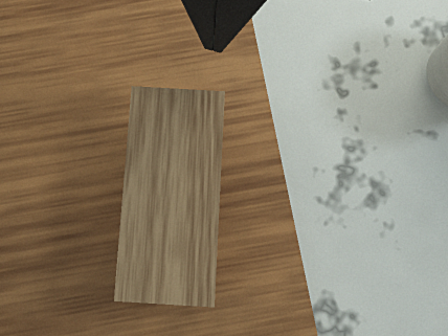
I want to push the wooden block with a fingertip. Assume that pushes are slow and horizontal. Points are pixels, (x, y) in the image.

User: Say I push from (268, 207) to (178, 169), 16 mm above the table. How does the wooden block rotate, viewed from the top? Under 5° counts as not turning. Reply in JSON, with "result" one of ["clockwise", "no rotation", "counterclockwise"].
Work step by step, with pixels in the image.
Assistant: In the image, it goes mostly left.
The center of mass is at (173, 198).
The push's line passes above the center of mass.
Pushing left, above the center of mass, turns it counterclockwise.
Answer: {"result": "counterclockwise"}
